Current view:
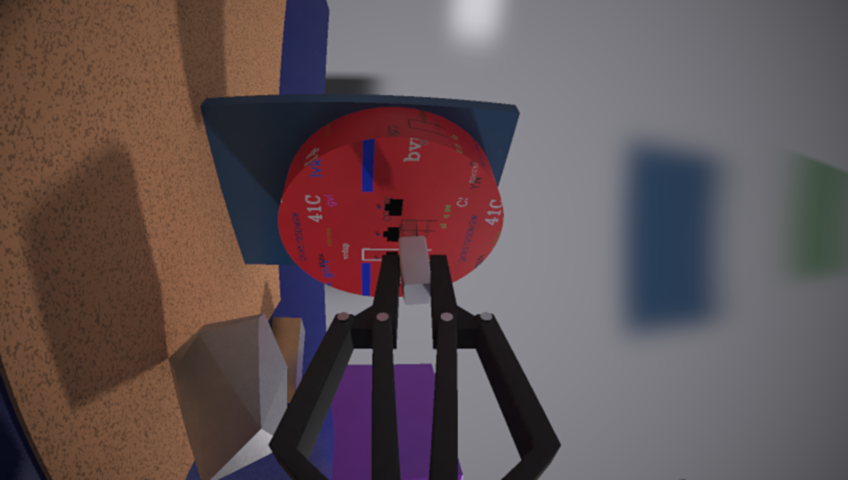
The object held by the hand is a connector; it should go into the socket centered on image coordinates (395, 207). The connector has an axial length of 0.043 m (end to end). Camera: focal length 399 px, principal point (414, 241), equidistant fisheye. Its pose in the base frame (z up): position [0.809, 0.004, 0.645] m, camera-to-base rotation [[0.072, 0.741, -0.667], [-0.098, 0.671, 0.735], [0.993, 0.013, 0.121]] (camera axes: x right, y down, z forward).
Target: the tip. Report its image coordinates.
(409, 226)
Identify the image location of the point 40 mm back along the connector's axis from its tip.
(416, 289)
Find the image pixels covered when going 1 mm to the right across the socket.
1.9
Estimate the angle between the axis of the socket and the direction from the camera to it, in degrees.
43 degrees
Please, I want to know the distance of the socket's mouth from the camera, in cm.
20.5 cm
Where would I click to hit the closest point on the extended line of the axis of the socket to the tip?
(396, 216)
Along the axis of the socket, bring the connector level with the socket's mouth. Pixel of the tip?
(408, 218)
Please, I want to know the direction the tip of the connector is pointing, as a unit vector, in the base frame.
[-1.00, 0.00, -0.02]
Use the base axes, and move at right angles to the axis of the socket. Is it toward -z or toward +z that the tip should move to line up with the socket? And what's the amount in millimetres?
-z, 7.4 mm
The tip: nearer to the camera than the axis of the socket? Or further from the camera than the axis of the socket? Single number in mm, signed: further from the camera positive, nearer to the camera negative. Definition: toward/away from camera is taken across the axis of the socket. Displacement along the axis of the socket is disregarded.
8.3
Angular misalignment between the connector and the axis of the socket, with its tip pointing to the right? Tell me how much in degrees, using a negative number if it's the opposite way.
-1
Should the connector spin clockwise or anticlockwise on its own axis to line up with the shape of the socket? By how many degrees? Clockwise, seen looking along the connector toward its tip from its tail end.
clockwise, 6 degrees
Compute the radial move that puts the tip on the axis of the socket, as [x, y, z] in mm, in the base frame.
[0.0, -7.4, -7.4]
